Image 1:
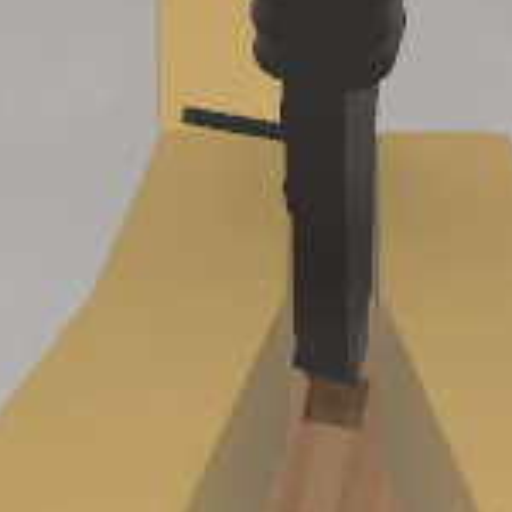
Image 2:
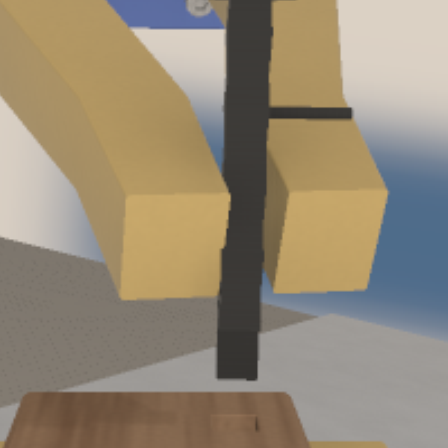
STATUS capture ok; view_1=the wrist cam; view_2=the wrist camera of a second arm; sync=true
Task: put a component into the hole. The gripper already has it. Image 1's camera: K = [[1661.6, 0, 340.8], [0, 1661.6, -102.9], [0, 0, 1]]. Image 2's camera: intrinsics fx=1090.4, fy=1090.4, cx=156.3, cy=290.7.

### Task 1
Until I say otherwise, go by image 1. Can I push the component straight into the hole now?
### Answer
No. Twist the component 3° anticlockwise, as seen from its back end. Then guide it straight in.
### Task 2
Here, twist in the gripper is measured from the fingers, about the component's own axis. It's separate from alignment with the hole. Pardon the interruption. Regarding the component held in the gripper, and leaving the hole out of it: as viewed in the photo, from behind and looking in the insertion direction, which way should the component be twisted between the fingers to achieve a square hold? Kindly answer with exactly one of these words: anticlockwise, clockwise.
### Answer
anticlockwise
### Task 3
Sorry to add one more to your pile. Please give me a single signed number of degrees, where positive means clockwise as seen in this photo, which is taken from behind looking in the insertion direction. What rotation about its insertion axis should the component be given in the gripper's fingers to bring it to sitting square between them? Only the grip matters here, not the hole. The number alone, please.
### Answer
-13
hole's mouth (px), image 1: x=336, y=398
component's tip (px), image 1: x=337, y=360
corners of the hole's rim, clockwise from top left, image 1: x=313, y=367, x=370, y=377, x=360, y=429, x=302, y=419
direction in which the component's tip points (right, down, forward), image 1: [0.01, 0.74, 0.68]
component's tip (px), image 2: x=236, y=374
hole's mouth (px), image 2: x=235, y=423
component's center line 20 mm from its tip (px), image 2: x=243, y=166
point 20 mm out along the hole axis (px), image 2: x=238, y=220
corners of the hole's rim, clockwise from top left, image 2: x=211, y=415, x=255, y=415, x=259, y=430, x=214, y=430
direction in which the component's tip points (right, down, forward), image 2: [-0.02, 0.98, 0.22]
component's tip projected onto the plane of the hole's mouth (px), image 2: x=235, y=423
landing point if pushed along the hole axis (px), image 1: x=337, y=397
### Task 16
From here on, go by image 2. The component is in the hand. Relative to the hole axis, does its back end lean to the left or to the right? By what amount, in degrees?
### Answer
1° right
